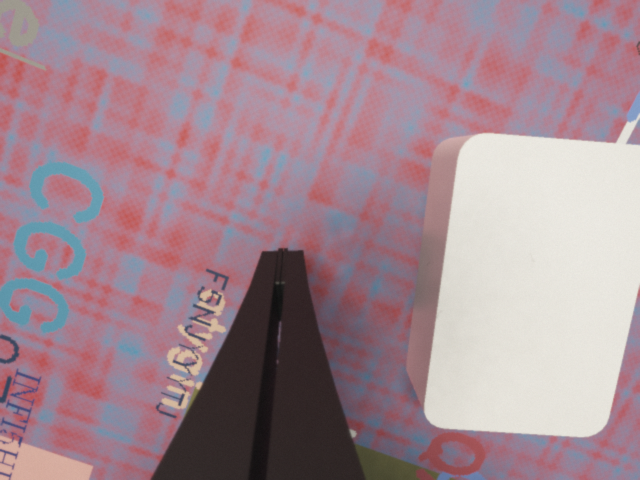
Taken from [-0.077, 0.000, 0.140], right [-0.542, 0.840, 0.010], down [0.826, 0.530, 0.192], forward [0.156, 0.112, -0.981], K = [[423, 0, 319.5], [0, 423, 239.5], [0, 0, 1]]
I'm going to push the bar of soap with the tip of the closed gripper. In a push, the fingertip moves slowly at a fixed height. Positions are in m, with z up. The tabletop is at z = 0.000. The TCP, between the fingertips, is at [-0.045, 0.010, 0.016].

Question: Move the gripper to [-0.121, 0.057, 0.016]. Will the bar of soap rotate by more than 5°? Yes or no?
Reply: Yes
